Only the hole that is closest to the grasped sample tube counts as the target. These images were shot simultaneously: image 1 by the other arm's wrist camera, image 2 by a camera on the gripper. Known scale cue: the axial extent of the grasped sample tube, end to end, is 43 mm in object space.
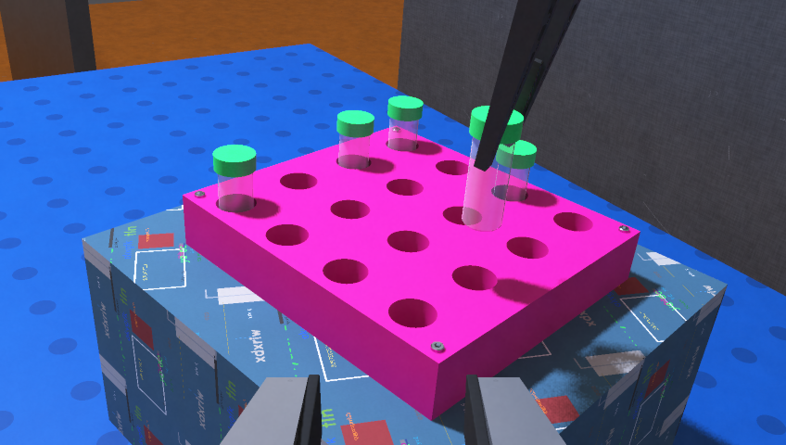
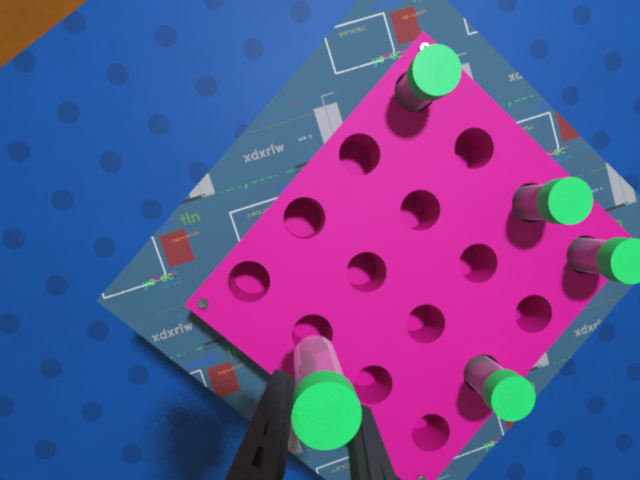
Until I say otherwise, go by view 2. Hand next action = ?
It's lined up and straight, so push it straight in.
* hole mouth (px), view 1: [474, 277]
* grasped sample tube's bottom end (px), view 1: [481, 222]
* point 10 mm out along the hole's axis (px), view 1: [477, 256]
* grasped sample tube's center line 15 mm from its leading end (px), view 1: [486, 187]
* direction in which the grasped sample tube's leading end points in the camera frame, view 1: [-0.07, 0.87, 0.48]
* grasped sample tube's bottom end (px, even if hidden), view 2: [314, 354]
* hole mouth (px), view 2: [312, 334]
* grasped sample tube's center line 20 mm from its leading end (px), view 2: [319, 377]
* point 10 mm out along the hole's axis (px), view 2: [314, 342]
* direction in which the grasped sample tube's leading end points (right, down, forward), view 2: [-0.09, -0.07, 0.99]
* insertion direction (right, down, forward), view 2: [-0.09, -0.07, 0.99]
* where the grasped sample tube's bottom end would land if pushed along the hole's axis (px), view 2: [310, 333]
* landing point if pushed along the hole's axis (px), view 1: [473, 278]
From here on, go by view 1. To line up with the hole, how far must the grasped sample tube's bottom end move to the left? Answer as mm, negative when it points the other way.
-0.4
